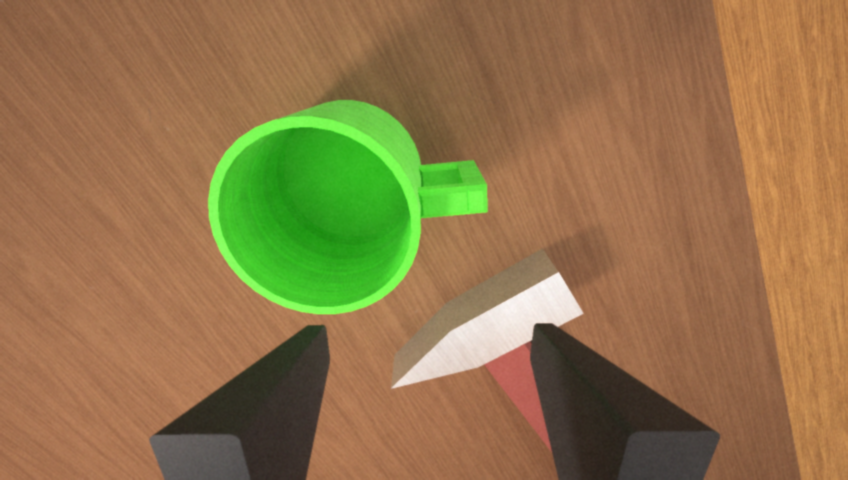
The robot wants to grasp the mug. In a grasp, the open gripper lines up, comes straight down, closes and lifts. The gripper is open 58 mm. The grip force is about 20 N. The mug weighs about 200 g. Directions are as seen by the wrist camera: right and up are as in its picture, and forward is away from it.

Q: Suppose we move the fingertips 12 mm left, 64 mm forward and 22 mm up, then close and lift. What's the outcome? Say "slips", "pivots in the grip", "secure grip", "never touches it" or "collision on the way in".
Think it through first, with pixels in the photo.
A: Open fingertips: [336, 255] and [466, 254]
Their height above the table: 62 mm
Way in: clear.
The fingers overlap it by 18 mm from their tips.
Width at the pads: 16 mm
Once gripped, the pads press on it about 5° from head-on.
Weight: about 200 g
Center of mass: [351, 190], 34 mm horizontally from the middle of where it's gripped
The pads can hold that.
Answer: secure grip
